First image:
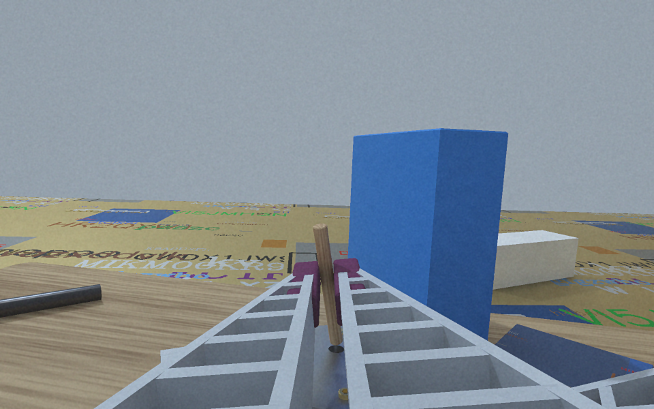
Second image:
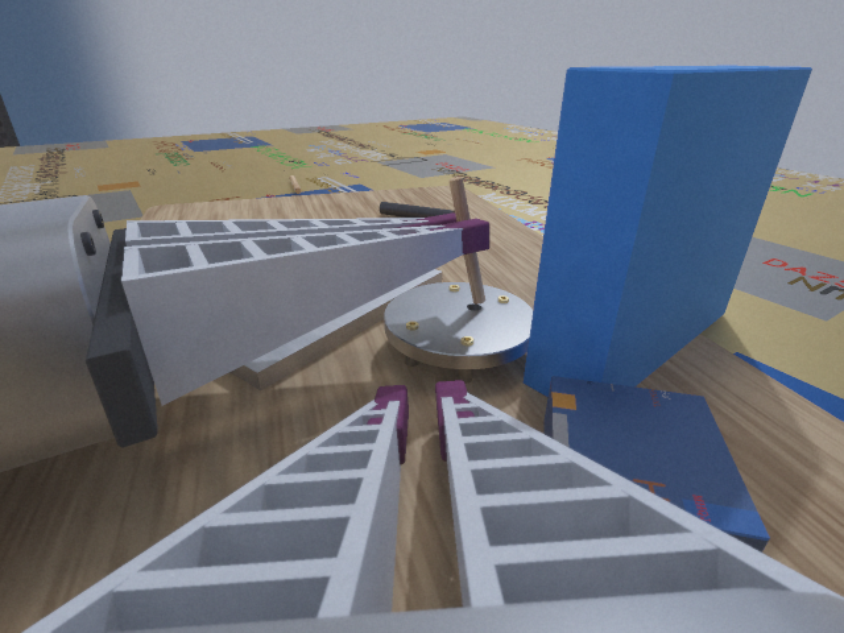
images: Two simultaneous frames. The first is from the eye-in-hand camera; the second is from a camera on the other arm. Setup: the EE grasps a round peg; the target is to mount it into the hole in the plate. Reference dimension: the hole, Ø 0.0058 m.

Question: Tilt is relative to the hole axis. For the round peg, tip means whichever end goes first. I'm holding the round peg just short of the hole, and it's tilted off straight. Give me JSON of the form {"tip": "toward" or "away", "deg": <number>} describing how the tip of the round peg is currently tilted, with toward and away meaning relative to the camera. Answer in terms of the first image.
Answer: {"tip": "away", "deg": 11}
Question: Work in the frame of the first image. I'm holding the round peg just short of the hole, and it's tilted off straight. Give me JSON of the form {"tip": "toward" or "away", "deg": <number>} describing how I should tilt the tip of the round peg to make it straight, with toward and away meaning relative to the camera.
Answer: {"tip": "toward", "deg": 11}
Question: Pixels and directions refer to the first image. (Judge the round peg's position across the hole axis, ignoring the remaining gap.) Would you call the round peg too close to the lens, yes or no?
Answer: No
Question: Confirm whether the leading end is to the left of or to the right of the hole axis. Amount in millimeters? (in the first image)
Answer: 0.1 mm left
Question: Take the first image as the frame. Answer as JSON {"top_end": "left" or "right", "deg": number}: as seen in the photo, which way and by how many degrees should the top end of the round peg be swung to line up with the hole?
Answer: {"top_end": "right", "deg": 9}
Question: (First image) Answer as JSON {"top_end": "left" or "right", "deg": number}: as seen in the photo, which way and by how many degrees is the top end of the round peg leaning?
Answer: {"top_end": "left", "deg": 9}
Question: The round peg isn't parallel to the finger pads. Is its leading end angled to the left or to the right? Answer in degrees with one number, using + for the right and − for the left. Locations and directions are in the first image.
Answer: 3
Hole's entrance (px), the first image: (336, 349)
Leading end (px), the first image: (336, 341)
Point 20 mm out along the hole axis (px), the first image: (338, 296)
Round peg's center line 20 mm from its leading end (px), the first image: (329, 294)
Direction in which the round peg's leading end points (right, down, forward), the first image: [0.13, 0.94, 0.31]
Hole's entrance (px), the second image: (474, 307)
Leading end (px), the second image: (479, 301)
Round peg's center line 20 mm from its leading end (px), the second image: (469, 251)
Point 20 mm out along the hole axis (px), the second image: (477, 257)
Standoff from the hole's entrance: 1.7 mm
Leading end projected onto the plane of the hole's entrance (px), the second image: (479, 305)
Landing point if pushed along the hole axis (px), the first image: (336, 345)
